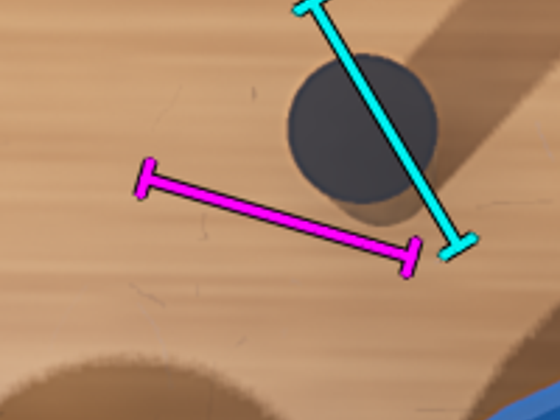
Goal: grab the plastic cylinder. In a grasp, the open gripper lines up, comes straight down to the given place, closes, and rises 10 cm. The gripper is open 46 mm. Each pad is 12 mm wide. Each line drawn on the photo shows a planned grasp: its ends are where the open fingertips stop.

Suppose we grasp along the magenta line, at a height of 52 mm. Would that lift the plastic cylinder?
No
